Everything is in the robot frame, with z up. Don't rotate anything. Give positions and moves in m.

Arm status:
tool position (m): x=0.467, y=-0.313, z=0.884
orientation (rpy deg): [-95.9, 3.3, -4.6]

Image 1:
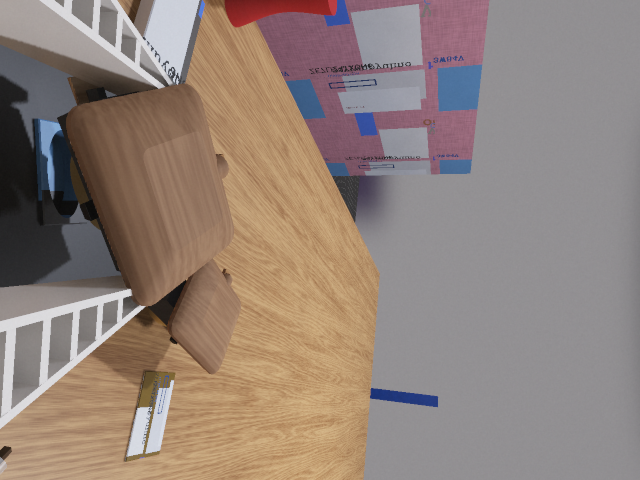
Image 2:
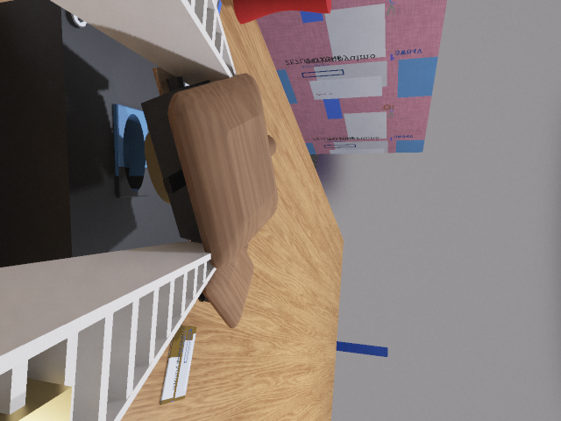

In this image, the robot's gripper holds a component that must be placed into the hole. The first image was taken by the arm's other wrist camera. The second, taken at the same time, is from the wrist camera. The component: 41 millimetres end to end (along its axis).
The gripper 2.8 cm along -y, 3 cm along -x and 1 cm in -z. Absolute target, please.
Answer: x=0.437, y=-0.341, z=0.874
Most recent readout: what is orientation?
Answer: [-95.9, 3.3, -4.6]
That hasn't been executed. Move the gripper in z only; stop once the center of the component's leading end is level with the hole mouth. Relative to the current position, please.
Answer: x=0.000, y=0.000, z=-0.011
